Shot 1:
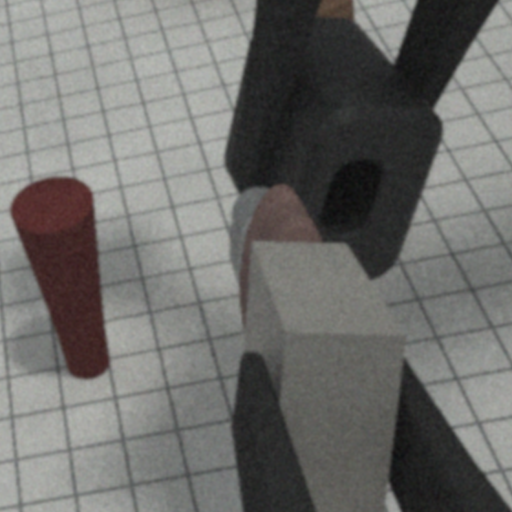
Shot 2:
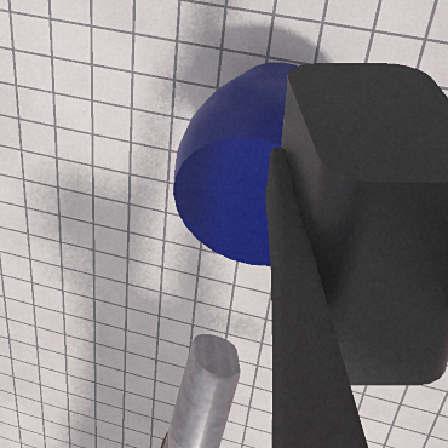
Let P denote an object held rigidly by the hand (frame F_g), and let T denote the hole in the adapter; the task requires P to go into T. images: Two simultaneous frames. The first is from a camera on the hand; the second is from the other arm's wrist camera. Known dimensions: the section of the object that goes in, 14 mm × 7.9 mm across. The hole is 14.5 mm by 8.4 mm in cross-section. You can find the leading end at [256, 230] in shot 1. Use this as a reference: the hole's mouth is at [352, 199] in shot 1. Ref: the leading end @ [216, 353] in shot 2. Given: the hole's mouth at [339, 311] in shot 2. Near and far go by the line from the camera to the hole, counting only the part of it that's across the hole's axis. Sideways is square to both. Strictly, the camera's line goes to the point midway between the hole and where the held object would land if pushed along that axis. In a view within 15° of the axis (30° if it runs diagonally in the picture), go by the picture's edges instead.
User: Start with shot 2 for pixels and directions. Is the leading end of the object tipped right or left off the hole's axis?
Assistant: Right
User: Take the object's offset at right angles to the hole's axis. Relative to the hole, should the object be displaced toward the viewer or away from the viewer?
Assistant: Away from the viewer
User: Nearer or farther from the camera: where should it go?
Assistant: farther
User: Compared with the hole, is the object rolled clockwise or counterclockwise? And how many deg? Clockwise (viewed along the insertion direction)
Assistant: 4 degrees counterclockwise
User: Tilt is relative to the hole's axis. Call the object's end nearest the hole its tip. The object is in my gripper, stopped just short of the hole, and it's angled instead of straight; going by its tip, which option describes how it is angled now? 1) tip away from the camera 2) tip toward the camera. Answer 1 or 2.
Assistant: 1
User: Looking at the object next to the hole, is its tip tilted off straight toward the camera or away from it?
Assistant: Its tip is tilted off away from the camera.
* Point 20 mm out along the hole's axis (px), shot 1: [402, 273]
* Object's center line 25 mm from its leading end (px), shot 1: [277, 283]
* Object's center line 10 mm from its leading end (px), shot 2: [201, 407]
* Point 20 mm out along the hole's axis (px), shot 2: [325, 399]
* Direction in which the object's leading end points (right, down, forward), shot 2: [0.24, -0.96, -0.17]
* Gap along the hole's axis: 8.9 mm
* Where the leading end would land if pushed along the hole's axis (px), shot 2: [218, 312]
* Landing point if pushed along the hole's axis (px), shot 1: [239, 198]
